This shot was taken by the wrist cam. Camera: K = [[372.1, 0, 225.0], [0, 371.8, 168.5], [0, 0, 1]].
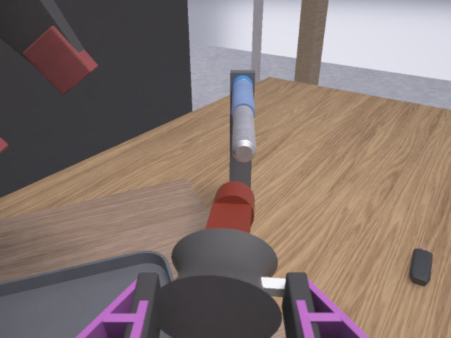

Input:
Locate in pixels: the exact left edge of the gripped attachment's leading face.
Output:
[214, 199]
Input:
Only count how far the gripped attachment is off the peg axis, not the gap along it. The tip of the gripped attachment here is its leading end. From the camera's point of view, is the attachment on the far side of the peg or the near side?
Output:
The far side
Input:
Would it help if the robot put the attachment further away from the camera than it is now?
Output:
No
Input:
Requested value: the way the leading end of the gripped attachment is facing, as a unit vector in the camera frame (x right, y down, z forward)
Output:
[0.09, -0.31, 0.95]
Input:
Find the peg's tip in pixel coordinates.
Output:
[244, 153]
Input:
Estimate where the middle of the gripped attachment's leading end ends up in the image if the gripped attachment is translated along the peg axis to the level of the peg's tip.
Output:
[235, 167]
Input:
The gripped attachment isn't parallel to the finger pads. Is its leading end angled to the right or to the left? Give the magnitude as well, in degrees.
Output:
6 deg right
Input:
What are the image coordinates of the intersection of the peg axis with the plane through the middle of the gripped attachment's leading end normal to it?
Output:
[244, 184]
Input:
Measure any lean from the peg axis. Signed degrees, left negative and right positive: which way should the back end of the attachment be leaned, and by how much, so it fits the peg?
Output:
+3°
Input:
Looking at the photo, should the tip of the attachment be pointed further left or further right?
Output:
It should be pointed further left.
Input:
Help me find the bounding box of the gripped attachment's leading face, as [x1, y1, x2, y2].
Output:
[215, 181, 254, 217]
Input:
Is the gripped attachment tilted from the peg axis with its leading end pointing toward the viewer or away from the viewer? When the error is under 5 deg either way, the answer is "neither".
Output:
Away
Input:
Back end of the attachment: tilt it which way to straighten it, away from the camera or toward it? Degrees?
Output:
Away from the camera, 11°
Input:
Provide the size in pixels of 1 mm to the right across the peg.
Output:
2.1
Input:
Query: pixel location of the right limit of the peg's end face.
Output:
[252, 153]
